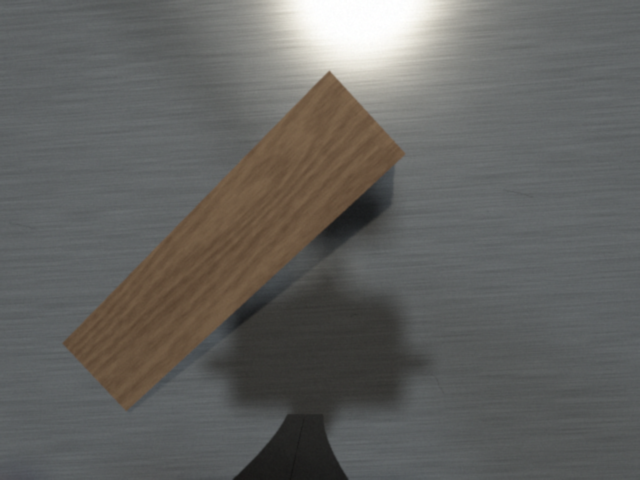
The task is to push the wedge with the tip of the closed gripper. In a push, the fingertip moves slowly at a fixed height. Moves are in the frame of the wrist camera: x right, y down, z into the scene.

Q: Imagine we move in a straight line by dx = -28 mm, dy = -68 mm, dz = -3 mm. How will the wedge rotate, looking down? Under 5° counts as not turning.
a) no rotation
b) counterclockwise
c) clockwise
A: c

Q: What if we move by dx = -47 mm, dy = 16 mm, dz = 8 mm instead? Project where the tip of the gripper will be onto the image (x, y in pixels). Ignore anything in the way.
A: (160, 477)

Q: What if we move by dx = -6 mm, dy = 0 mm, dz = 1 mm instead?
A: (286, 437)
